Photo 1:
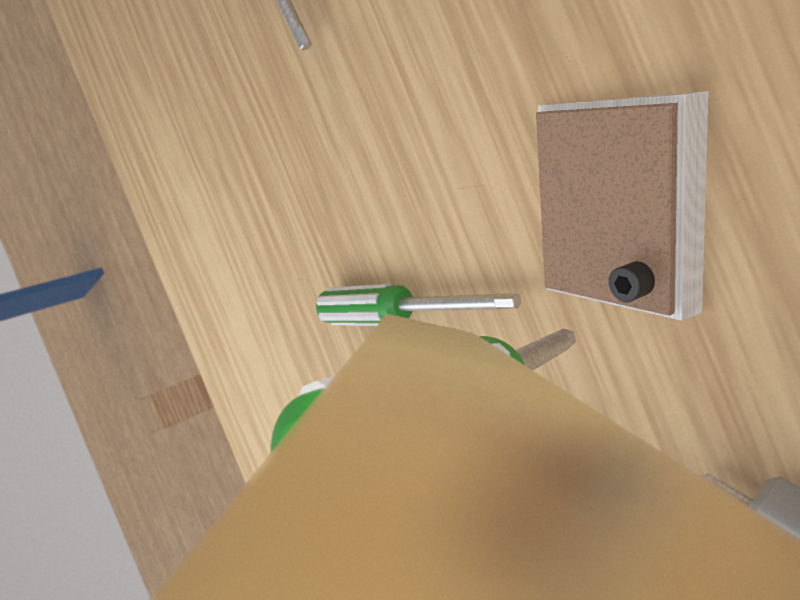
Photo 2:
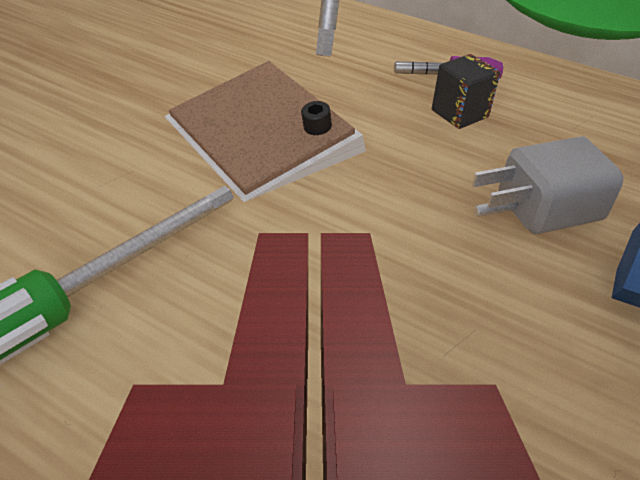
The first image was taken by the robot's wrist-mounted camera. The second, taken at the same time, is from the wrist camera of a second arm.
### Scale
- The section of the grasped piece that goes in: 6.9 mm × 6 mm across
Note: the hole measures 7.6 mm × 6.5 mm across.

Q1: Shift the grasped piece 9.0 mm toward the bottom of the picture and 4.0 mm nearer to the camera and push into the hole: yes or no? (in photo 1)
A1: No. That move goes the wrong way. Swing the grasped piece's back end 31° further from the camera, pivoting on its tip. Twist it 10° anticlockwise, as seen from its back end. Shift the grasped piece 9.0 mm toward the top of the picture and 4.0 mm nearer to the camera. Then slide it straight in.
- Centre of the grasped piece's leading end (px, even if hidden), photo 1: (566, 338)
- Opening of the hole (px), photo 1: (622, 285)
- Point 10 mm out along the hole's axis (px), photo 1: (604, 292)
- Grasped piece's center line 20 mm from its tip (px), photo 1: (550, 346)
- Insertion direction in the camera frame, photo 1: [0.81, -0.27, 0.52]
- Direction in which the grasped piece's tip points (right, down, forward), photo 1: [0.47, -0.07, 0.88]
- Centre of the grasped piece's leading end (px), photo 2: (323, 55)
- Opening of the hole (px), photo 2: (315, 109)
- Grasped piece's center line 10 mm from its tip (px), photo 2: (326, 28)
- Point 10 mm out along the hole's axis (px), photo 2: (312, 90)
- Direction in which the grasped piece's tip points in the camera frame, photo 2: [-0.12, 0.92, 0.37]
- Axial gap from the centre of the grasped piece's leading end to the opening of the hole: 31.2 mm
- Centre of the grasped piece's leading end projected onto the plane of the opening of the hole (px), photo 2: (330, 118)
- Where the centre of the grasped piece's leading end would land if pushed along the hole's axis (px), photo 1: (625, 311)
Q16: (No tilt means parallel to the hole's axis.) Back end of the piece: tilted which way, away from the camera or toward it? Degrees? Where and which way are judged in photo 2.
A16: Away from the camera, 28°
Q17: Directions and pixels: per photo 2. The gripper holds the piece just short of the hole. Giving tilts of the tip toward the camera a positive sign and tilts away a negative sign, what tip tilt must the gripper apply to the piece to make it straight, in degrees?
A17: -28°
